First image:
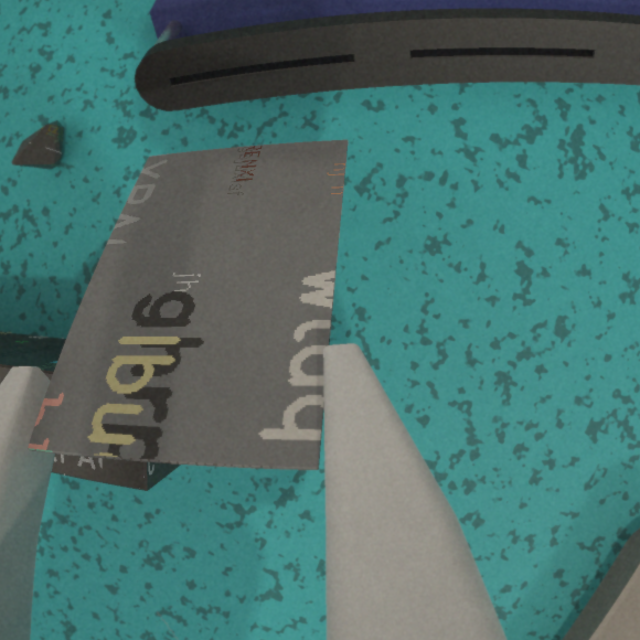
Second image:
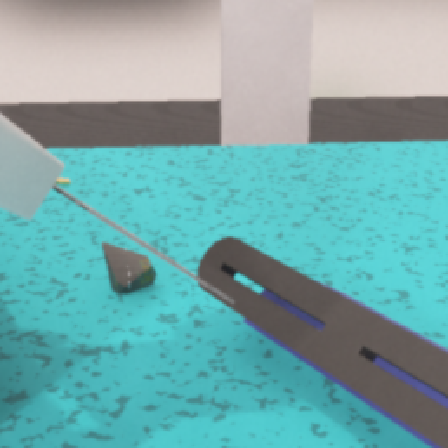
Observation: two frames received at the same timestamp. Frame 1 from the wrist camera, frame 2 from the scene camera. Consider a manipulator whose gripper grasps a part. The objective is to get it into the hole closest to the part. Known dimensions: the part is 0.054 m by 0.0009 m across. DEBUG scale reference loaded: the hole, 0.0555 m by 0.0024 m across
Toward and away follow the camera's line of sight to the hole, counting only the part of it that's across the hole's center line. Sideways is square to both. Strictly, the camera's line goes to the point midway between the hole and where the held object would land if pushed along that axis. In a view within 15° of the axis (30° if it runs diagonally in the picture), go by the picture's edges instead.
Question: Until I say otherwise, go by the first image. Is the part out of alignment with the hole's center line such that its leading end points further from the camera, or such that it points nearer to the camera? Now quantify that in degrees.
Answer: 1° nearer
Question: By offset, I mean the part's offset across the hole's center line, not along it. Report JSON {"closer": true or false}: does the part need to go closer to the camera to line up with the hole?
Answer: {"closer": true}
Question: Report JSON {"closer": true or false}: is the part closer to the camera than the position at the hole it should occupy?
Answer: {"closer": false}
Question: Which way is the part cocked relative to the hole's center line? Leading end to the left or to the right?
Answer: right
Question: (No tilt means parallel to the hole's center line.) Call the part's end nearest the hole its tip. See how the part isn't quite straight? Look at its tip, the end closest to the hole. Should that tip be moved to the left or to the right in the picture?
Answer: Left
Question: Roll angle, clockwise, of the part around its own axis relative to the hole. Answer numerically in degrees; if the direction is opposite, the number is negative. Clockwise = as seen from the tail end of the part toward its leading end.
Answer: 0
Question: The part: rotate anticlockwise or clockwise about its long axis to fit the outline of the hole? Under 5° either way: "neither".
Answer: neither
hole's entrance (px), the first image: [259, 68]
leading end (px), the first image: [244, 147]
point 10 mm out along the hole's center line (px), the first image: [254, 84]
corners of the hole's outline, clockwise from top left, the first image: [169, 79], [353, 54], [354, 62], [171, 85]
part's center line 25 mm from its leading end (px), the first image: [223, 210]
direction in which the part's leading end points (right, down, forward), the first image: [0.05, -0.79, 0.61]
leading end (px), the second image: [187, 272]
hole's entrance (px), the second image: [268, 294]
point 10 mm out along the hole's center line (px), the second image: [248, 281]
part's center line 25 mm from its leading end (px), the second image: [126, 232]
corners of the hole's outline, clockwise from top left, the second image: [222, 263], [324, 323], [320, 330], [219, 268]
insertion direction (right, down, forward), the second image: [0.65, 0.43, 0.62]
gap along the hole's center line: 30.4 mm
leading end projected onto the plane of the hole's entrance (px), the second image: [252, 312]
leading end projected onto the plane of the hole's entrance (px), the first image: [258, 91]
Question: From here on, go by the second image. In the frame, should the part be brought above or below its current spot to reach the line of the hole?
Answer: Above
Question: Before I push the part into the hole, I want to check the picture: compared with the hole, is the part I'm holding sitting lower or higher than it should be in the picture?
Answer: lower
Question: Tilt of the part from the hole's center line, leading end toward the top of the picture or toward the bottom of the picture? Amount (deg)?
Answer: 0°
